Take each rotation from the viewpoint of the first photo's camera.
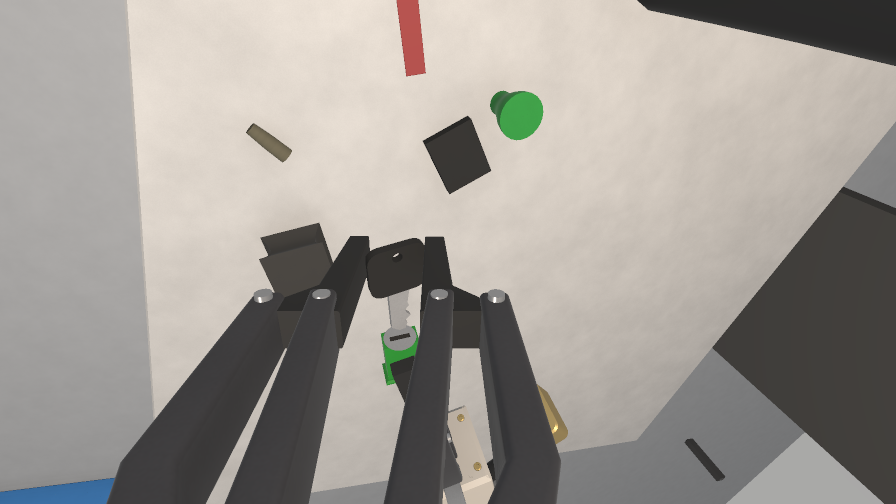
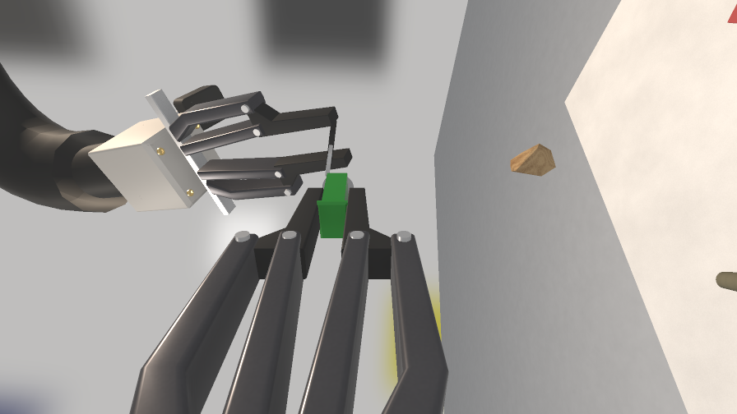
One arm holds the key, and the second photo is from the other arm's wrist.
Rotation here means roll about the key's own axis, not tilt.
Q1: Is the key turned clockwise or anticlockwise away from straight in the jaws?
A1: Anticlockwise
